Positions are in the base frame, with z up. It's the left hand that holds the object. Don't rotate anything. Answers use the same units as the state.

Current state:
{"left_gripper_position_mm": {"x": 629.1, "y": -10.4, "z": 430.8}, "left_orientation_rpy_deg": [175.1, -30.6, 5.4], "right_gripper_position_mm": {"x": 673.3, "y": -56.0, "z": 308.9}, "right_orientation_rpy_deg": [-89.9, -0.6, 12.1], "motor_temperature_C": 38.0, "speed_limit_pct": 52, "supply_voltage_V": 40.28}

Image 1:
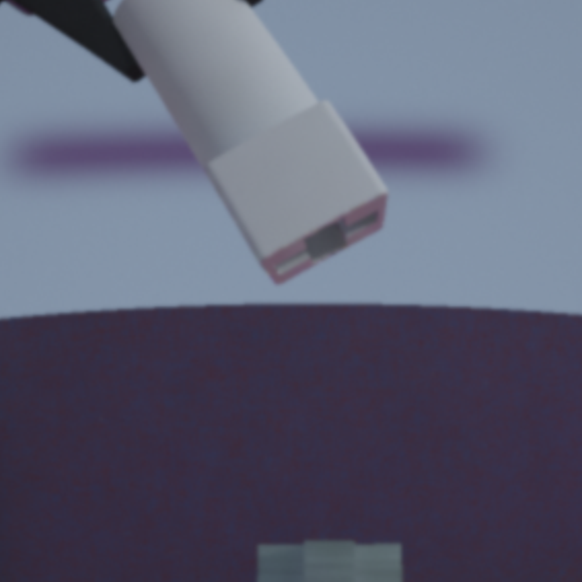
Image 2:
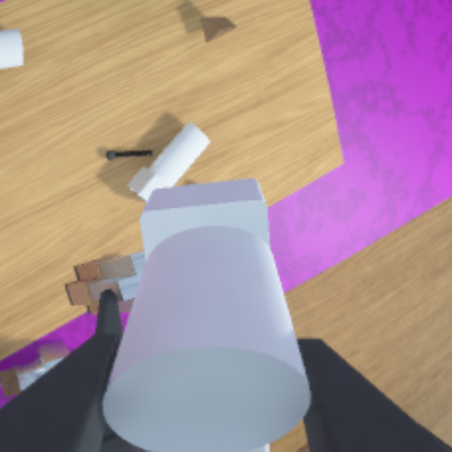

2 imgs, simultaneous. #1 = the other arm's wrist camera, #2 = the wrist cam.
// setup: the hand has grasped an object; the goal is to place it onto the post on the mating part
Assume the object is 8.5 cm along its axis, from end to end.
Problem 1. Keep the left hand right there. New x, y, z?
{"x": 629.1, "y": -10.4, "z": 430.8}
